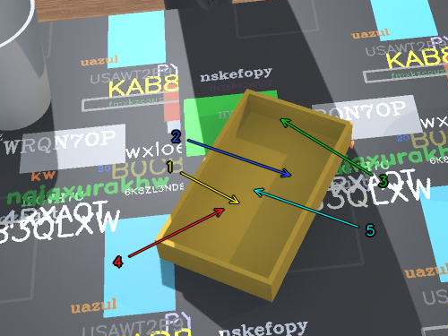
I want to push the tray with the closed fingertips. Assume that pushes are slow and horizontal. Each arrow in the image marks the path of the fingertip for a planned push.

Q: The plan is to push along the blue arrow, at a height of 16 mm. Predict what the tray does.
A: It slides, and turns clockwise by about 30° (seen from above).
